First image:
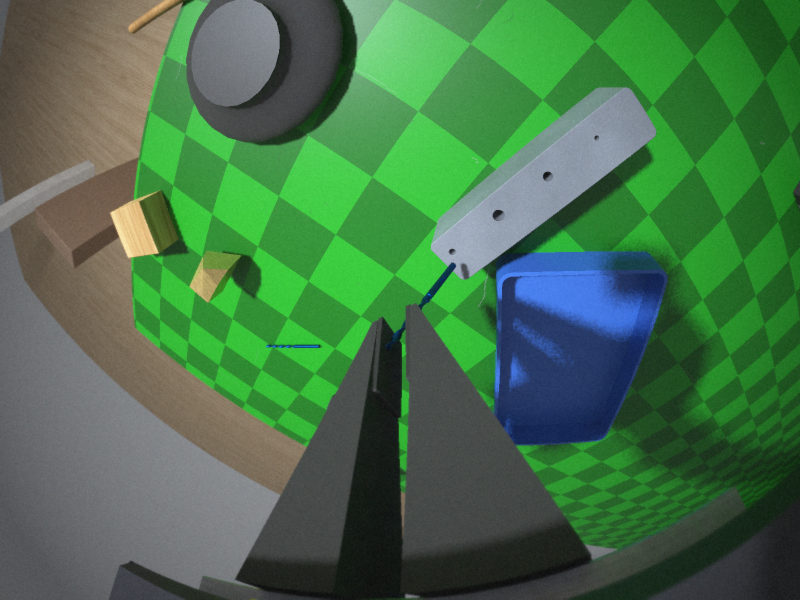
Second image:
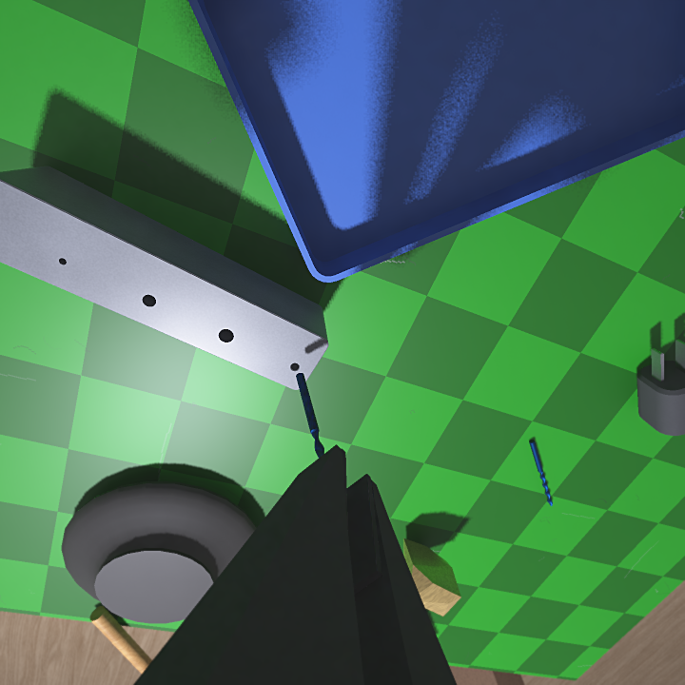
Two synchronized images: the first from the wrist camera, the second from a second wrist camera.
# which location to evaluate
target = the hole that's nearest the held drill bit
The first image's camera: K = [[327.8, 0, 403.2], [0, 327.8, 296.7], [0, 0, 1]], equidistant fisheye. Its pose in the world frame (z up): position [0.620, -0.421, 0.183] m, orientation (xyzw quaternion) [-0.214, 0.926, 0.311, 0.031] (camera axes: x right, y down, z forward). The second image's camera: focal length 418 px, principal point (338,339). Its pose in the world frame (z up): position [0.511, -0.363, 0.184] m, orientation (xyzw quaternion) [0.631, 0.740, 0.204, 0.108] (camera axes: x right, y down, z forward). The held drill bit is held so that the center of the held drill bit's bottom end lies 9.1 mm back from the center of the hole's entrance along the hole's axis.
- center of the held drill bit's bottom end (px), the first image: (453,264)
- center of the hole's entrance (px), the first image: (452,252)
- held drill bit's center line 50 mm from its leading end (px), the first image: (400,332)
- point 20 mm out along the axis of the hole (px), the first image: (449,272)
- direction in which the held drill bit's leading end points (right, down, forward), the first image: [0.50, -0.58, 0.65]
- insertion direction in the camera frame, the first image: [0.19, -0.56, 0.80]
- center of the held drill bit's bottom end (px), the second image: (299,374)
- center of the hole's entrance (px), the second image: (294,367)
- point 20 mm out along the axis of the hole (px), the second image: (295,394)
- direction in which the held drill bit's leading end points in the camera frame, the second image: [-0.26, -0.67, 0.69]
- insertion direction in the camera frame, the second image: [-0.10, -0.44, 0.89]
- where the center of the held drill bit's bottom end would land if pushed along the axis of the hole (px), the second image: (299,363)
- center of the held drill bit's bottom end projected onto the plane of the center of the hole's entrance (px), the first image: (454,256)
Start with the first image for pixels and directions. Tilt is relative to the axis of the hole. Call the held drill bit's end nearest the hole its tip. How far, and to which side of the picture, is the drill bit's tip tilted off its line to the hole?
19° to the right
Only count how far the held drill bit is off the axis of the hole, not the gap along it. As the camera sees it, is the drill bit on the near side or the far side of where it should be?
the far side
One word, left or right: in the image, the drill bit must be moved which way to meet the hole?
left
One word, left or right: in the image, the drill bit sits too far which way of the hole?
right
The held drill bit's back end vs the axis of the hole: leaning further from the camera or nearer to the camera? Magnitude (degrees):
further, 7°
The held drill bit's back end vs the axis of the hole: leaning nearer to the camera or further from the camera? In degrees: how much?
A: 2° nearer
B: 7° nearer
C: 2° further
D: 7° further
D
